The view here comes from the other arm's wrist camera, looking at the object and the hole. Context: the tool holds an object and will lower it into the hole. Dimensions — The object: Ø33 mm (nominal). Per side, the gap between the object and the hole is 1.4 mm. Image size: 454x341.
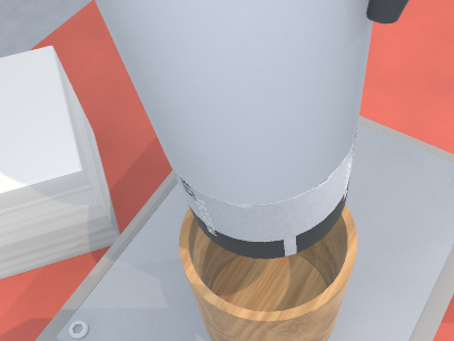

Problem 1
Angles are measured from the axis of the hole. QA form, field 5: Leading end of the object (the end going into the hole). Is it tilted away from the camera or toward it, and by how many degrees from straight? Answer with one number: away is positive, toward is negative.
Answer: 4.7°
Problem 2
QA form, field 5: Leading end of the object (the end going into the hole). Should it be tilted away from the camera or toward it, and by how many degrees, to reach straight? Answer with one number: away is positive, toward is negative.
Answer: -4.7°
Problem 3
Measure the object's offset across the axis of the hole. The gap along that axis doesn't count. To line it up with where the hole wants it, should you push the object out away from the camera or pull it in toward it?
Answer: Pull in
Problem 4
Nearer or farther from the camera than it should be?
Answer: farther
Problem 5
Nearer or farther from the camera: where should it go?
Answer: nearer
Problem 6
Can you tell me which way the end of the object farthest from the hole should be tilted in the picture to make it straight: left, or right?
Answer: Right
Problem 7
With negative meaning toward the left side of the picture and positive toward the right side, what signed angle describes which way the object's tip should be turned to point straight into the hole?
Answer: -3.7°
